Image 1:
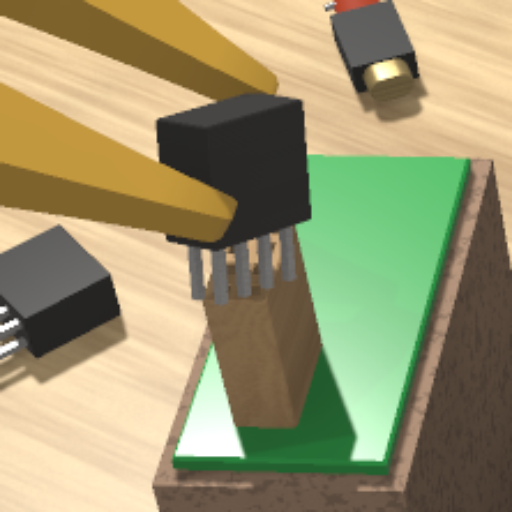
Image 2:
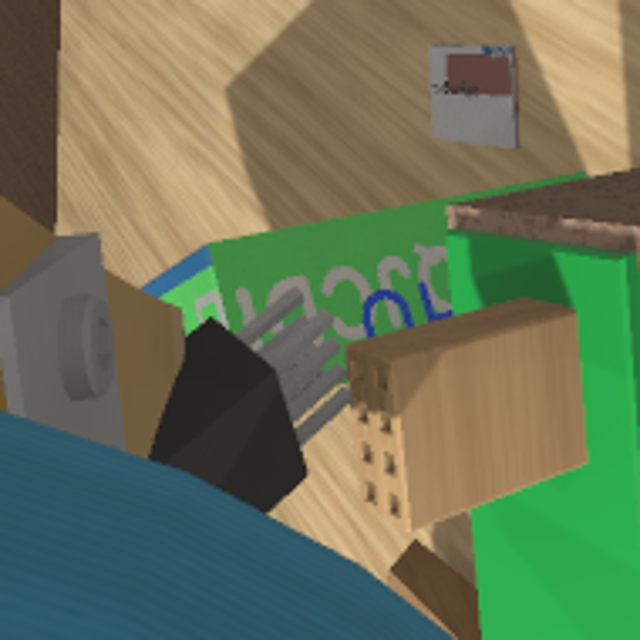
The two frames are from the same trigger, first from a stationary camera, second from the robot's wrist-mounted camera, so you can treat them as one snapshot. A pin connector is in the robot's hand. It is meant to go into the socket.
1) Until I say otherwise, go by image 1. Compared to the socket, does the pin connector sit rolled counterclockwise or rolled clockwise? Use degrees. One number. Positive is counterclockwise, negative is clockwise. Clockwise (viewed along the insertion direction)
-28.5

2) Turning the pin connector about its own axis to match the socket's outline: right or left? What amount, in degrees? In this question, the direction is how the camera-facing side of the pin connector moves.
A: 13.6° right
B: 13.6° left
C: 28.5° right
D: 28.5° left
C

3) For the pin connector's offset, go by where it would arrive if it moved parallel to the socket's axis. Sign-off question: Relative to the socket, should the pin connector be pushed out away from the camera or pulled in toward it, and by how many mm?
Out away from the camera, 12.0 mm

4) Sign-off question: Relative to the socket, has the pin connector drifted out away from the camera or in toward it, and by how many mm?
In toward the camera, 12.0 mm

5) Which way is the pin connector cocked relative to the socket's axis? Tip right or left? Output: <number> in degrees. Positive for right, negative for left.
-8.6

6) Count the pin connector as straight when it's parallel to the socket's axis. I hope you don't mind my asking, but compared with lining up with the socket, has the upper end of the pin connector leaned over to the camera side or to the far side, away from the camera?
Far side

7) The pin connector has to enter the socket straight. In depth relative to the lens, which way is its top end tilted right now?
Away from the lens

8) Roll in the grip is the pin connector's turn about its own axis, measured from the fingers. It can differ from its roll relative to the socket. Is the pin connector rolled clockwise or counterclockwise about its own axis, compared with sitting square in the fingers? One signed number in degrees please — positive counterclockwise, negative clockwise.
-28.3

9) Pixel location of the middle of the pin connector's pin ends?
x=244, y=289

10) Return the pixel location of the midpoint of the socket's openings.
x=248, y=258

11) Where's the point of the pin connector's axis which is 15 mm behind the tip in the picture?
x=237, y=199

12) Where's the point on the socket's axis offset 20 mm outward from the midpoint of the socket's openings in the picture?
x=225, y=165

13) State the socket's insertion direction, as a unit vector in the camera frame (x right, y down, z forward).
[0.04, 0.73, 0.68]

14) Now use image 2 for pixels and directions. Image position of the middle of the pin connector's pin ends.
x=324, y=344

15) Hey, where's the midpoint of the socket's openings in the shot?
x=374, y=437

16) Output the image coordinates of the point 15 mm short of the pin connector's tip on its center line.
x=227, y=427

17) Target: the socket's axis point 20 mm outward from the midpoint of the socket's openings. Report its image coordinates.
x=223, y=486

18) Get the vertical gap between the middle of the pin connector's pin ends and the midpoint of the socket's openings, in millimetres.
4.0

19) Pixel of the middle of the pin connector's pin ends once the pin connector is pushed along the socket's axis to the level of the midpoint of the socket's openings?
x=352, y=337

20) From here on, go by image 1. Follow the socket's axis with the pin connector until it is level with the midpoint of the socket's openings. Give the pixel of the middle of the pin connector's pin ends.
x=248, y=307
